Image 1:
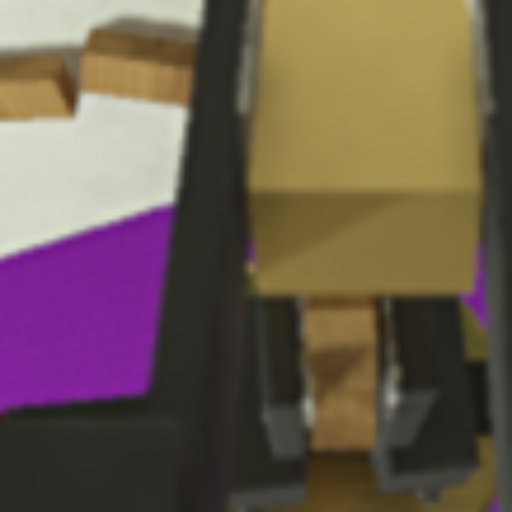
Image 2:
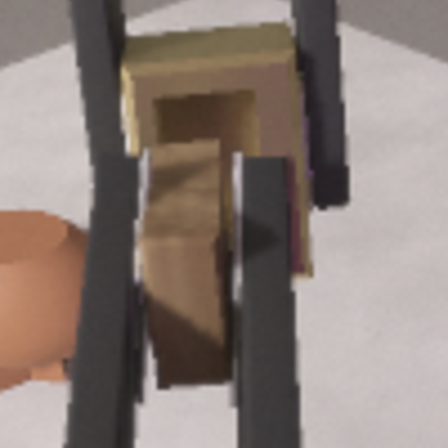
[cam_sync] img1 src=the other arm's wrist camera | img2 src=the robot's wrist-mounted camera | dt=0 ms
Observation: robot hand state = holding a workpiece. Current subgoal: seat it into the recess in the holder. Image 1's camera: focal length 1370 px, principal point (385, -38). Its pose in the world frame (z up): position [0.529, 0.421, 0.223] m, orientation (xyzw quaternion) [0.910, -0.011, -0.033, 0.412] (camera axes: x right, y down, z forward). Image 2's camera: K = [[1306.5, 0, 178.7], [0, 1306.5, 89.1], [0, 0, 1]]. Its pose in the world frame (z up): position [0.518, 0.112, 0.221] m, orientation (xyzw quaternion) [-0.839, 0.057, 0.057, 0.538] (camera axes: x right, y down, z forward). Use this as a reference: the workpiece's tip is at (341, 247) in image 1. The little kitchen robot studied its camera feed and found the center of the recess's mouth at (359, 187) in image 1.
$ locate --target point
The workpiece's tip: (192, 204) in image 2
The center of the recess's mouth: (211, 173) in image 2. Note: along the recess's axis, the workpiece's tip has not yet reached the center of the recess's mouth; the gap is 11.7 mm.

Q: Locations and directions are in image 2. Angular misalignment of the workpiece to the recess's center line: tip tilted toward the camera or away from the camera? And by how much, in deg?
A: 0°
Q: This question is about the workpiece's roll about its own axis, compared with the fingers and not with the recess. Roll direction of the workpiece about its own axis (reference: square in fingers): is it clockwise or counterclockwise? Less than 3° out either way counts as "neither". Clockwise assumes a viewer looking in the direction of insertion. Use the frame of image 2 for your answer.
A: counterclockwise
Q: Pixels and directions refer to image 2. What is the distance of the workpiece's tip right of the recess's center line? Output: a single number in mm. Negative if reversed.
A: -2.4
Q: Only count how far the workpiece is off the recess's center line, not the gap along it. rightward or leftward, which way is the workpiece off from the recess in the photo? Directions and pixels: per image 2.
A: leftward
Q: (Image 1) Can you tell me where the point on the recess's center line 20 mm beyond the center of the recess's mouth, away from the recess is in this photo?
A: (361, 287)
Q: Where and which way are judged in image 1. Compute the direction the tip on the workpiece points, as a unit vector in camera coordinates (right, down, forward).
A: [0.00, -0.77, -0.64]
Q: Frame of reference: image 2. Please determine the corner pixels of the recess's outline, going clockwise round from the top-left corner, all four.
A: (152, 98), (254, 88), (268, 246), (170, 254)
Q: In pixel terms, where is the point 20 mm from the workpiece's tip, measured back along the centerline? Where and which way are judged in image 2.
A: (189, 265)
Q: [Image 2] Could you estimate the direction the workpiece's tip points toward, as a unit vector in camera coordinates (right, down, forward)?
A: [0.03, -0.28, 0.96]
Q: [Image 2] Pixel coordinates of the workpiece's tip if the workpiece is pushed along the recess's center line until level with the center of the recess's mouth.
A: (194, 175)
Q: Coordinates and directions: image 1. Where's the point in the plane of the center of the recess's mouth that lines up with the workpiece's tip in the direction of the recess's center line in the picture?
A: (339, 187)
